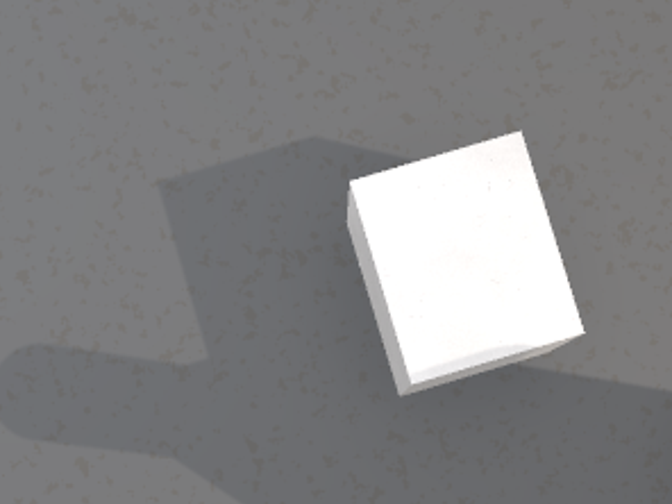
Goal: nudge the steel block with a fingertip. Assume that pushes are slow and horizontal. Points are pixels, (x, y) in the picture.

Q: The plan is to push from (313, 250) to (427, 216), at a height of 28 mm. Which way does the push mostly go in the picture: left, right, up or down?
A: right

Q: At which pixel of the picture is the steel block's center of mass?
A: (455, 273)

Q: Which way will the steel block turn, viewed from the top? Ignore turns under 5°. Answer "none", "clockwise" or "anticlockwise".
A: clockwise
